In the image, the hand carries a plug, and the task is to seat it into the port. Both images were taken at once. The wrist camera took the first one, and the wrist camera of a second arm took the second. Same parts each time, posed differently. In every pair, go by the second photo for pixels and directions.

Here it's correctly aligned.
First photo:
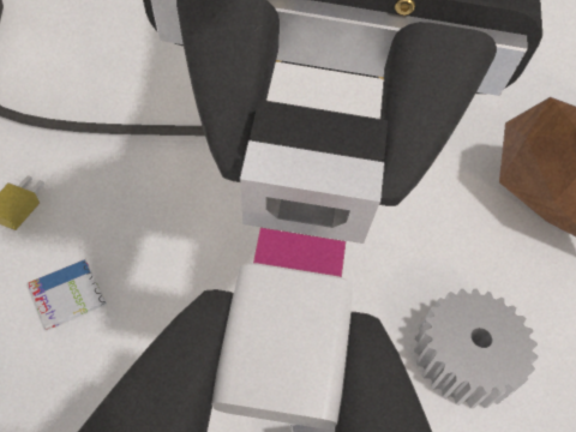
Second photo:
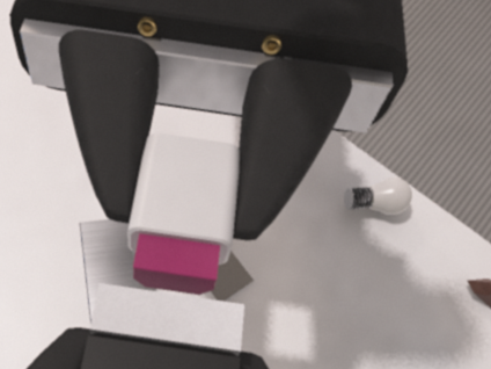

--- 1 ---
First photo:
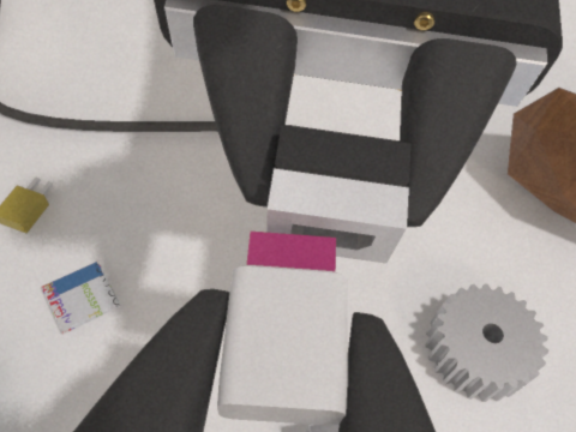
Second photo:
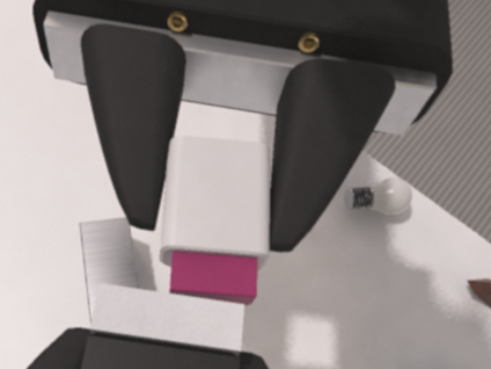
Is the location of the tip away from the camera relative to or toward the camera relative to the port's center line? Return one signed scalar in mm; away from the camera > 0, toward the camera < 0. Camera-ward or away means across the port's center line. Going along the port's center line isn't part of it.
-1.7
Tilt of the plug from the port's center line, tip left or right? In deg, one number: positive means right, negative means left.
4
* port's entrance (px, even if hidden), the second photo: (168, 313)
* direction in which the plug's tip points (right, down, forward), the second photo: [-0.07, 0.94, -0.32]
